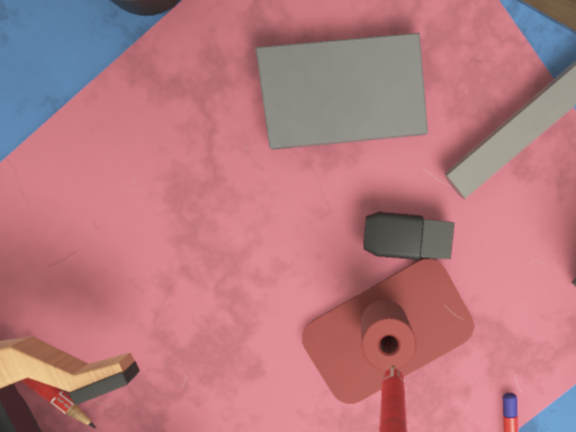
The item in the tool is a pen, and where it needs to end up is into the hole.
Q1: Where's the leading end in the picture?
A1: (393, 366)
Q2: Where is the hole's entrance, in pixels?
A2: (389, 344)
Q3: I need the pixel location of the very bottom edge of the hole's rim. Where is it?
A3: (389, 354)
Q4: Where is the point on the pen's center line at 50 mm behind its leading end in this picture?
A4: (393, 418)
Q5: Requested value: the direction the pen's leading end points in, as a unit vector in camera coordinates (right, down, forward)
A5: [-0.01, -0.19, 0.98]
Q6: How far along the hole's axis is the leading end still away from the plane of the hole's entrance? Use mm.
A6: Can't tell exactly when looking along the axis: probably 17 to 42 mm. A side view would help.
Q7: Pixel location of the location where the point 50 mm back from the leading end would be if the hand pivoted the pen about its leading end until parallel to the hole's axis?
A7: (404, 418)
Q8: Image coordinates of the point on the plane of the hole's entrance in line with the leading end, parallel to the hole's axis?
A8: (388, 344)
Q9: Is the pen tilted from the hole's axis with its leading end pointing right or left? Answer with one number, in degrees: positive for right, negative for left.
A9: 4
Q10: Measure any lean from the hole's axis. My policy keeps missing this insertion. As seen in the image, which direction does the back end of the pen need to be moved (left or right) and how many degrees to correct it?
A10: Right, 4 degrees
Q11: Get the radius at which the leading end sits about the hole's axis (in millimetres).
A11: 0.3 mm
